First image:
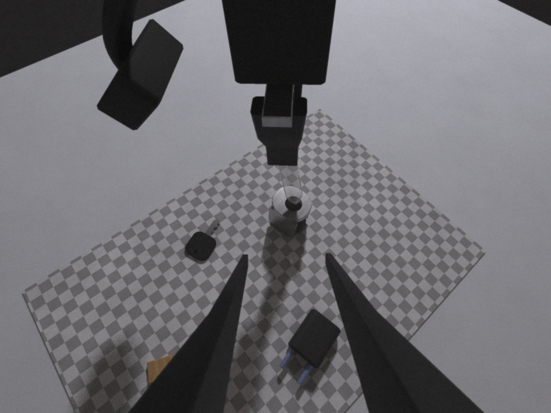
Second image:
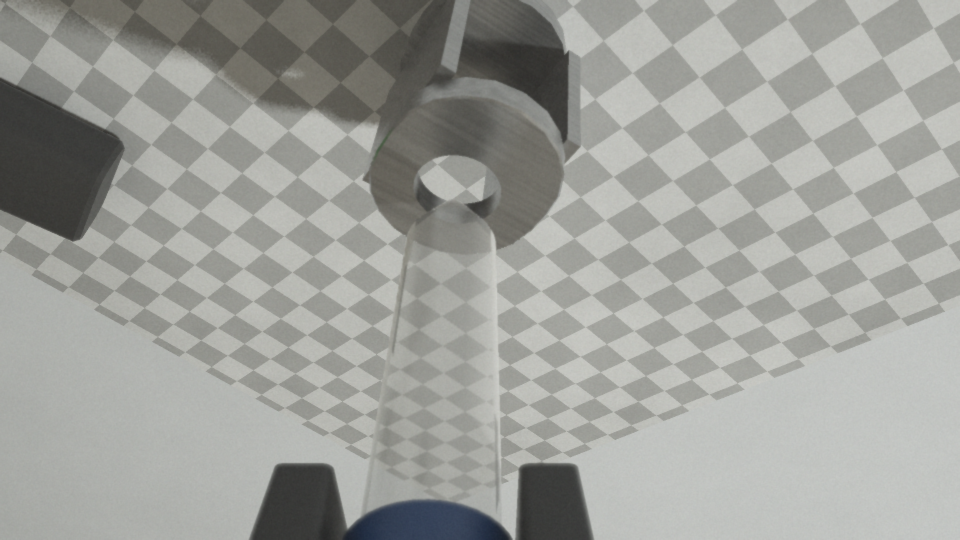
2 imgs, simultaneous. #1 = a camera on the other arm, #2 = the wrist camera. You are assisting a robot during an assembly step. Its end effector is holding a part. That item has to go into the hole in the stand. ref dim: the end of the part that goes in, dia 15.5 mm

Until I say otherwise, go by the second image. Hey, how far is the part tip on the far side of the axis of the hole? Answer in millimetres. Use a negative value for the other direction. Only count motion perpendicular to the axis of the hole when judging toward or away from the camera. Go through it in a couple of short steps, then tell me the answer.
The second image: tip at (453, 208), hole at (457, 190)
The first image: tip at (295, 202), hole at (293, 203)
Let g be the gap along the axis, d the offset away from the second image's camera, and s the offset to the right in the second image
s ≈ -0.2 mm
In the second image it looks 3.3 mm out along the axis: 0.65 g + 0.76 d = 3.3
In the first image it looks 1.7 mm across the axis (right is positive): 1.0 d = 1.7
Solving: g = 3.1 mm, d = 1.7 mm
Answer: +1.7
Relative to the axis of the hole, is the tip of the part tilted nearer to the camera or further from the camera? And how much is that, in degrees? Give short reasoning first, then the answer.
Tip at (453, 208)
50 mm back along its center line: (440, 390)
If it were straight, that would be at (414, 442)
The difference has a component of 46.5 px nearer to the camera
At about 3.99 px/mm, that's 46.5 / 3.99 = 11.7 mm
Its rear end leans asin(11.7 / 50) = 14° that way, so its tip points further from the camera
Answer: Further, 14 degrees
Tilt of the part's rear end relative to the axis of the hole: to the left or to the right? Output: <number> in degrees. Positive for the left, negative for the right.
-3
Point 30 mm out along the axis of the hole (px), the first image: (297, 187)
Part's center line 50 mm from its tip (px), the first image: (288, 168)
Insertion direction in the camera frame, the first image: [-0.05, 0.45, 0.89]
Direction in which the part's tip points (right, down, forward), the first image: [0.17, 0.53, 0.83]
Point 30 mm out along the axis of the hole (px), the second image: (437, 311)
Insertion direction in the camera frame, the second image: [0.08, -0.72, 0.69]
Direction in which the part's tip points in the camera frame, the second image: [0.00, -0.55, 0.83]
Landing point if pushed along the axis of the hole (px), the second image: (455, 197)
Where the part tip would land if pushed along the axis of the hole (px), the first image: (295, 204)
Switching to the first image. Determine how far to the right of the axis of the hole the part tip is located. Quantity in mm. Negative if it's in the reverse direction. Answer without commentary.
+1.7
